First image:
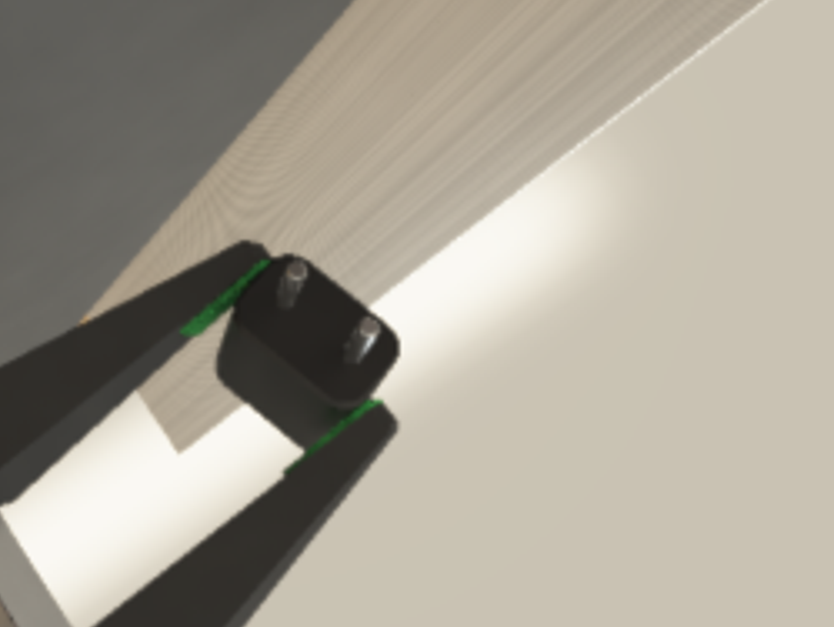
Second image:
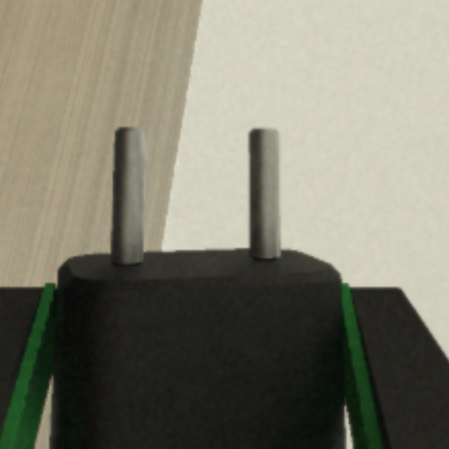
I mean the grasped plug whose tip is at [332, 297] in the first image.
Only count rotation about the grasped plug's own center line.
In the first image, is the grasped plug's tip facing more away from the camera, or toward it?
toward

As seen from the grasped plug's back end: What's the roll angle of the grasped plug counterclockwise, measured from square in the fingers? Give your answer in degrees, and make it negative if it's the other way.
-15
